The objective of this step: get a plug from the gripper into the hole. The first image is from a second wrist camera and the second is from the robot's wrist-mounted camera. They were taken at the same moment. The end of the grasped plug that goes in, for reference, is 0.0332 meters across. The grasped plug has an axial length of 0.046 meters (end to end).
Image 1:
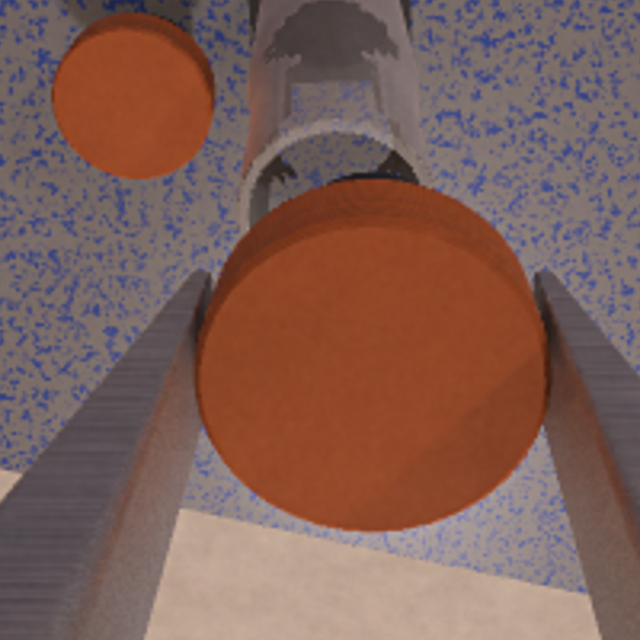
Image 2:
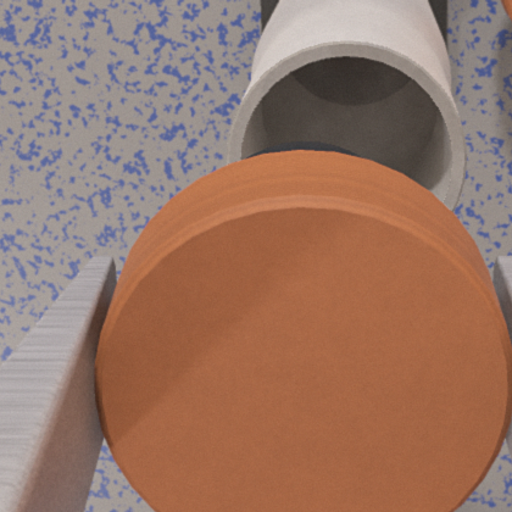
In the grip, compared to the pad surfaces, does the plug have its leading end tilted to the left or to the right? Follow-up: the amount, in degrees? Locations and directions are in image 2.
0°
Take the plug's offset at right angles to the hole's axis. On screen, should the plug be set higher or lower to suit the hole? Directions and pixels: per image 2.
higher
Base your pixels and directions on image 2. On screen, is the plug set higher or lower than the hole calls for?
lower
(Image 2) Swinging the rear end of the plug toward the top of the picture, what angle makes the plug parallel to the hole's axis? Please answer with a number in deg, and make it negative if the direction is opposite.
5
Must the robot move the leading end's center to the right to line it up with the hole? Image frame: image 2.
Yes
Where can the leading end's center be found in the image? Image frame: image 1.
x=372, y=256
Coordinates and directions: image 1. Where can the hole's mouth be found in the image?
x=337, y=216
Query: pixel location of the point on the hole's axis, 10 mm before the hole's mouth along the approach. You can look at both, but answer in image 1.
x=338, y=239
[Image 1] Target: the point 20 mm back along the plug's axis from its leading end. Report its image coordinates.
x=372, y=305
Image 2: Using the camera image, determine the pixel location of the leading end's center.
x=304, y=241
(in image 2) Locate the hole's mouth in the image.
x=346, y=163
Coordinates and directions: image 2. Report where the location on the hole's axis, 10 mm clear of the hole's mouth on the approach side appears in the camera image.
x=345, y=178
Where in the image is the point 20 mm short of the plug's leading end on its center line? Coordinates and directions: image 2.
x=304, y=299
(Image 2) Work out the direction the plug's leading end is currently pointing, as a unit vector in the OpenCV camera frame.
[0.00, -0.43, 0.90]
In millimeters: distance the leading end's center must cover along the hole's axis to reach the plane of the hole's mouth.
27.0 mm
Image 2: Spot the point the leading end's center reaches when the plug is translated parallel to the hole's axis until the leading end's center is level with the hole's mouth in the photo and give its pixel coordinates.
x=312, y=193
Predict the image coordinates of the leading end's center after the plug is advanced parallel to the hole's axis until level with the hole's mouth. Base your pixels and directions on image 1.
x=366, y=191
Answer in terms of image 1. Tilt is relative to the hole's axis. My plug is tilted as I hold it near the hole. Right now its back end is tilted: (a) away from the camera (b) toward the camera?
b
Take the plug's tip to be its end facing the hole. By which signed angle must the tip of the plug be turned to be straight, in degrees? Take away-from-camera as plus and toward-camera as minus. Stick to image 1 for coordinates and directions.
-5°
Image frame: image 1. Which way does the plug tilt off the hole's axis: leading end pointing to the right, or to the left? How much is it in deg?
2° right
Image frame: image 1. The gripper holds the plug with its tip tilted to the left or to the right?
The tip is tilted to the right.
